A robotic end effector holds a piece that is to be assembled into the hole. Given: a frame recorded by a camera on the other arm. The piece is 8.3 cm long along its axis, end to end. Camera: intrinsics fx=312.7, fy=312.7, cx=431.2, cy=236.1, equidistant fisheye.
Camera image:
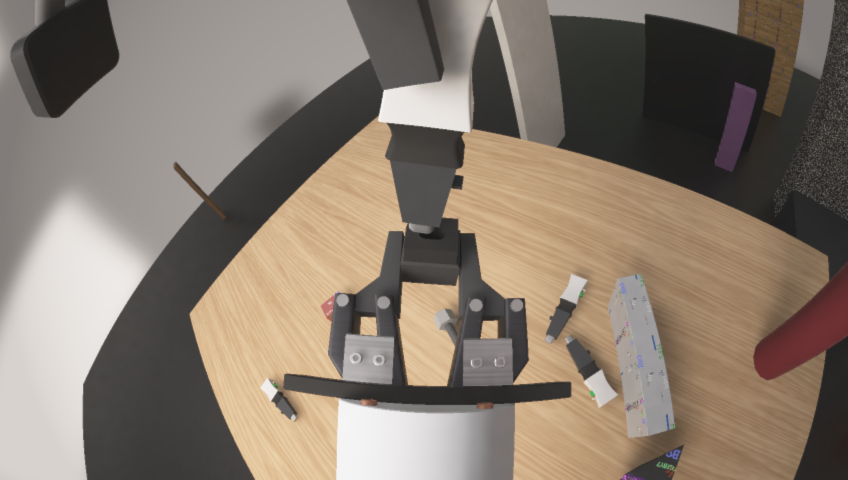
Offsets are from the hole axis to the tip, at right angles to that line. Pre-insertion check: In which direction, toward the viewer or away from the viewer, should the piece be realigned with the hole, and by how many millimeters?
Toward the viewer, 2.3 mm
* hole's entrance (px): (432, 232)
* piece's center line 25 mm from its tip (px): (424, 181)
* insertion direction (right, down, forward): [-0.02, 0.58, 0.81]
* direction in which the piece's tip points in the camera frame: [-0.05, 0.51, 0.86]
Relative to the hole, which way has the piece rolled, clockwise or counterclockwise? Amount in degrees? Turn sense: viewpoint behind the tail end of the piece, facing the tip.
3° clockwise
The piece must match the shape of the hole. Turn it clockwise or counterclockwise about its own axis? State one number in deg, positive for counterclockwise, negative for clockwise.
+3
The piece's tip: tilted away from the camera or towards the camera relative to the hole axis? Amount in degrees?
5° away
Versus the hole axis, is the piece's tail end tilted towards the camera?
yes
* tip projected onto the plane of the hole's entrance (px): (421, 227)
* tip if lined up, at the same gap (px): (432, 232)
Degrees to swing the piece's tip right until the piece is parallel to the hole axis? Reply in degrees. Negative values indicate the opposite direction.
+2
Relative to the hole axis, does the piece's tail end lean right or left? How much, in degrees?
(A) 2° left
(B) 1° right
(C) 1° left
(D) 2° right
D
